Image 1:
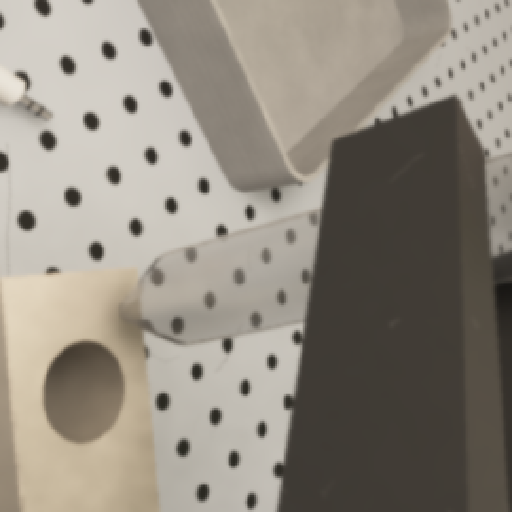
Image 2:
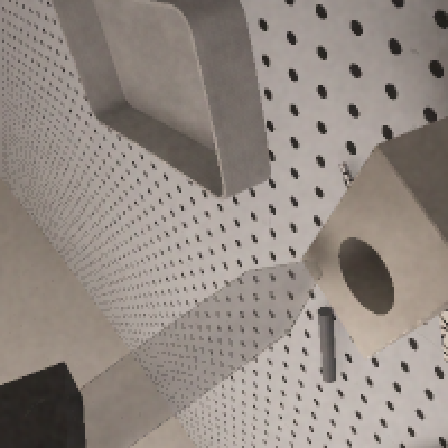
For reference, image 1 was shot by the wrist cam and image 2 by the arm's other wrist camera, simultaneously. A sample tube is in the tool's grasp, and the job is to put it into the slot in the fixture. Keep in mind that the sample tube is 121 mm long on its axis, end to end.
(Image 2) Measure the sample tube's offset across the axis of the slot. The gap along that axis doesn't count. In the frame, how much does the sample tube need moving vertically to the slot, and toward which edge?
8.4 mm, toward the bottom edge
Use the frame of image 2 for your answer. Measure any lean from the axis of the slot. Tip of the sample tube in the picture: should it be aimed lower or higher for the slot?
lower
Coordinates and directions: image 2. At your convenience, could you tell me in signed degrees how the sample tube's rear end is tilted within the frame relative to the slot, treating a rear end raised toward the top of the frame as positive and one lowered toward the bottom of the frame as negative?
-6.7°
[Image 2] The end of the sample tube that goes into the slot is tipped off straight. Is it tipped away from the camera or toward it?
toward
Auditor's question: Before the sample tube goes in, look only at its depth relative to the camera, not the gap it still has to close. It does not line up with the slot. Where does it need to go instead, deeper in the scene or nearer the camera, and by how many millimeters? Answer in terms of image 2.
Nearer the camera, 17.9 mm
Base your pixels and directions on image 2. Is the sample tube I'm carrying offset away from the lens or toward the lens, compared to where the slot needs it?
It's offset away from the lens.
